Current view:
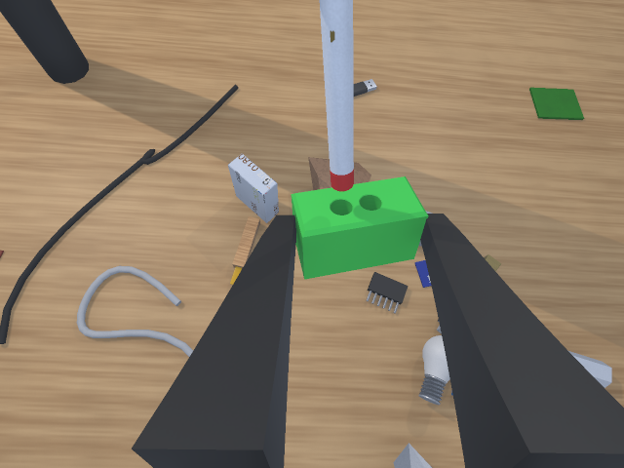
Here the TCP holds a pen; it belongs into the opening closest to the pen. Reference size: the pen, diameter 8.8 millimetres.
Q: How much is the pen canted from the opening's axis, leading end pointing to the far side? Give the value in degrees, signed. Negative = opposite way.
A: -2
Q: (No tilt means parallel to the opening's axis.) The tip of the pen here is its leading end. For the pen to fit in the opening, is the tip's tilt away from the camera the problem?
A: No
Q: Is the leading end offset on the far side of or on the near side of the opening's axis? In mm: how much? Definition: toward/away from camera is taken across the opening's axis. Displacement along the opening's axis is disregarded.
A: 0.1 mm to the far side
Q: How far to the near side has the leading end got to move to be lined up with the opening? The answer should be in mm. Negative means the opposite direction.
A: +0.1
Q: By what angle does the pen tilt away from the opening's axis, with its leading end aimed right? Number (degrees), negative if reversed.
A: +4
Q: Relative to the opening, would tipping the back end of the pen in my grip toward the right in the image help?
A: Yes
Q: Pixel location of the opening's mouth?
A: [341, 206]
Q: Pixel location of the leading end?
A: [342, 185]
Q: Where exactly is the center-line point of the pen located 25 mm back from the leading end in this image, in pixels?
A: [340, 128]
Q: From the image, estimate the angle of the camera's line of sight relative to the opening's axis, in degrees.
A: 45
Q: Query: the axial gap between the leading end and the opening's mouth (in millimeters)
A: 11.2
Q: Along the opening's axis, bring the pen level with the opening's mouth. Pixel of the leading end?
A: [341, 206]
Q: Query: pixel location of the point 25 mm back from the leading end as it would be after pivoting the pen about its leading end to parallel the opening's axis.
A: [346, 129]
